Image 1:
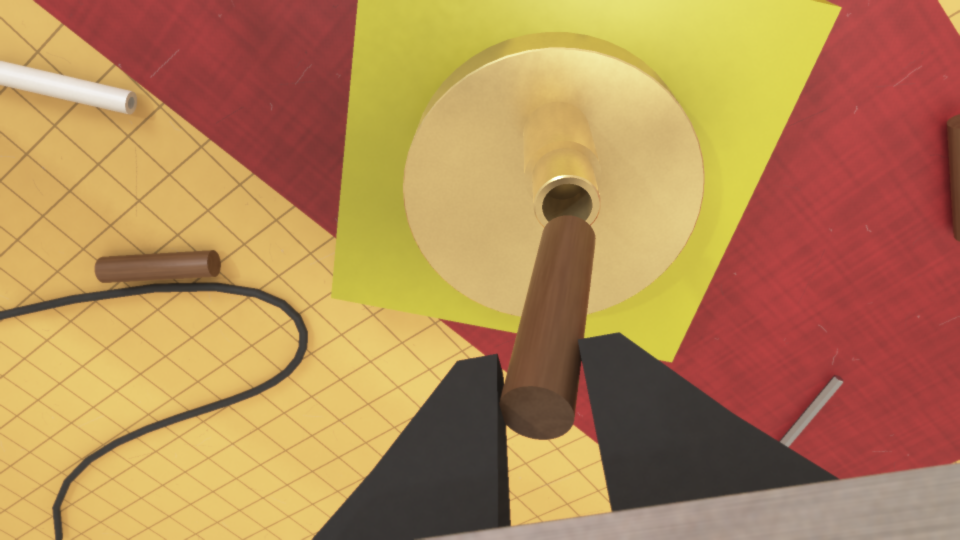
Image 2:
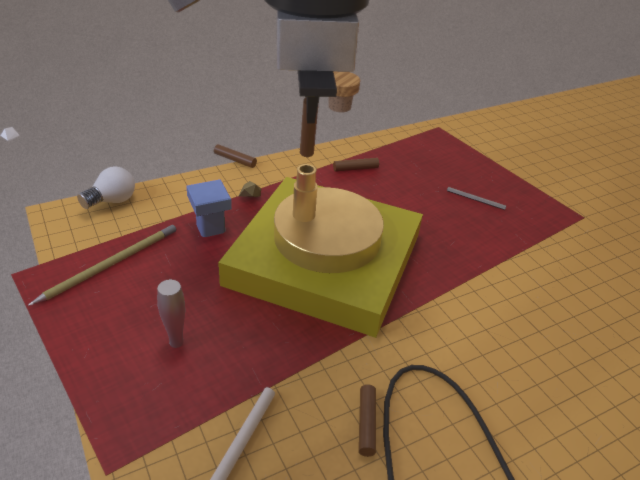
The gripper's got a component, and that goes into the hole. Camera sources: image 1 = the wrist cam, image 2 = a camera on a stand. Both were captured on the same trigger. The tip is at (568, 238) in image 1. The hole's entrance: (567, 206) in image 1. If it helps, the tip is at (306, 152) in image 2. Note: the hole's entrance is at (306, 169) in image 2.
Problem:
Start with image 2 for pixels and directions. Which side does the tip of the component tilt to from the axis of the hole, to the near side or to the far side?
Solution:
Far side
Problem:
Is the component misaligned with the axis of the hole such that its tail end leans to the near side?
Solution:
Yes
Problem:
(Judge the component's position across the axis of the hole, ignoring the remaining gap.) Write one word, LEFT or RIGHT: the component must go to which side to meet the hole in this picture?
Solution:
RIGHT
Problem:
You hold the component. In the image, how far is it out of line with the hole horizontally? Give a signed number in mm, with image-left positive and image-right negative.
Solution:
+0.7 mm
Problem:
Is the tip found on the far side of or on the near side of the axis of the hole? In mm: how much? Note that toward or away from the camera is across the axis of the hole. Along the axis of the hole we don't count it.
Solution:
0.8 mm to the near side
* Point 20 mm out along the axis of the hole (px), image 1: (573, 249)
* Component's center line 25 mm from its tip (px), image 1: (555, 310)
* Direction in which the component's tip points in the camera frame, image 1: [0.21, -0.55, 0.81]
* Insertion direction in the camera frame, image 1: [0.05, -0.53, 0.85]
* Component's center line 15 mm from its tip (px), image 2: (308, 138)
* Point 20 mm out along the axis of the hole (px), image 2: (308, 148)
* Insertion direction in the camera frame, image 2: [-0.06, 0.76, 0.64]
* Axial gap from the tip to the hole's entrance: 16.4 mm
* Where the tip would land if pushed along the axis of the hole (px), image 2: (305, 169)
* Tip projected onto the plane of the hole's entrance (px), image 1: (563, 204)
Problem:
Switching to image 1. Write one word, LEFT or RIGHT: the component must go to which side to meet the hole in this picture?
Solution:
RIGHT
